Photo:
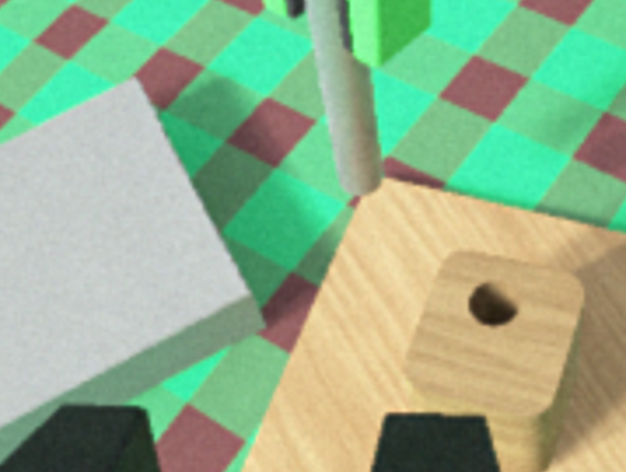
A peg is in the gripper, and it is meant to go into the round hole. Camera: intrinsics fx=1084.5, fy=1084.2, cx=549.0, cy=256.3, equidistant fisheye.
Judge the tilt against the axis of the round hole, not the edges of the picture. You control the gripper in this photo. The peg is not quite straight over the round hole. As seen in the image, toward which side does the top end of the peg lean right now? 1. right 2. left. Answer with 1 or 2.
1

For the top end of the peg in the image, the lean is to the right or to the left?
right

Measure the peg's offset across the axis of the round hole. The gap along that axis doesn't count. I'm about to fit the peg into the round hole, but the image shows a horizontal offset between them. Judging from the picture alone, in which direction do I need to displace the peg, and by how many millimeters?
Right, 22.6 mm.

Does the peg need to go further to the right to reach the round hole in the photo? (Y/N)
Y

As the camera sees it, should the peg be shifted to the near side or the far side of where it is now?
the near side

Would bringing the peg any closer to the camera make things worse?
No

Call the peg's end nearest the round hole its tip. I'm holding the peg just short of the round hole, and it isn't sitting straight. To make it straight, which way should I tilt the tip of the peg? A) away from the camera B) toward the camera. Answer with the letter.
B

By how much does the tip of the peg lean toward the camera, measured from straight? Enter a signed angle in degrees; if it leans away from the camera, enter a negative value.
-7°

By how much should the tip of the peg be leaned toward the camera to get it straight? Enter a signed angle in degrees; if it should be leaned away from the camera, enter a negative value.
7°
